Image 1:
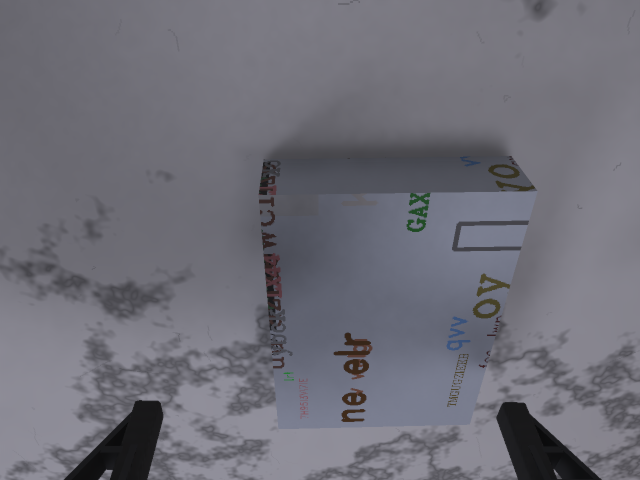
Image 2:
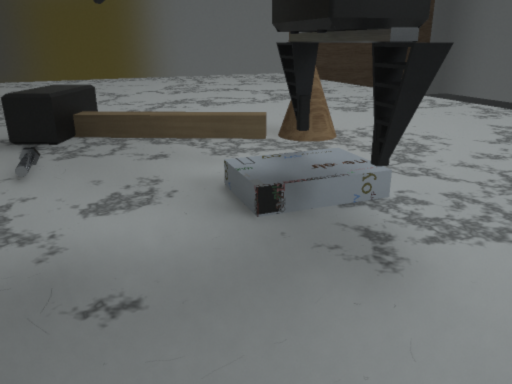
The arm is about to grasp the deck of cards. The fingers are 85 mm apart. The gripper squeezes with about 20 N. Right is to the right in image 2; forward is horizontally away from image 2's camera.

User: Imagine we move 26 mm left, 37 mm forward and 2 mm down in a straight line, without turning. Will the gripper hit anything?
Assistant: No.
